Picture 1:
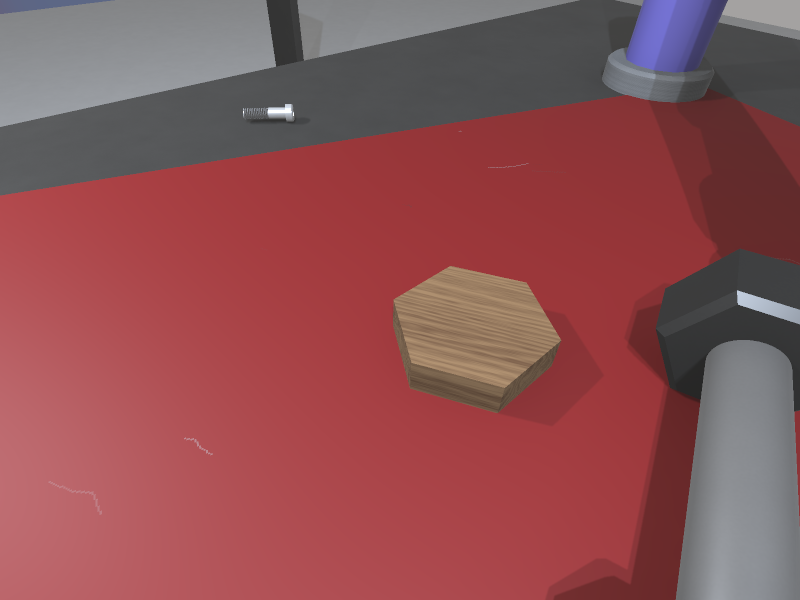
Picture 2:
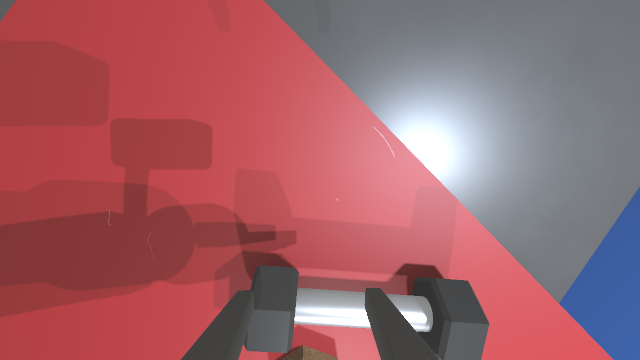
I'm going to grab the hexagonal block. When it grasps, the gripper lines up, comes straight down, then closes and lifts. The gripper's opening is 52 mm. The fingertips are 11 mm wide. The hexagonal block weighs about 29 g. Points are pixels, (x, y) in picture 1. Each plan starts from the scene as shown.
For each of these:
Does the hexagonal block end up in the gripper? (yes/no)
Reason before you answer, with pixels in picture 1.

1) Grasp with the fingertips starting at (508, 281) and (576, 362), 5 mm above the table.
Way in: clear.
The fingers overlap it by 11 mm from their tips.
They meet a corner or a slope.
That's too steep for friction to hold.
Answer: no

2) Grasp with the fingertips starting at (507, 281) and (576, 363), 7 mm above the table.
Way in: clear.
The fingers overlap it by 9 mm from their tips.
They meet a corner or a slope.
That's too steep for friction to hold.
Answer: no
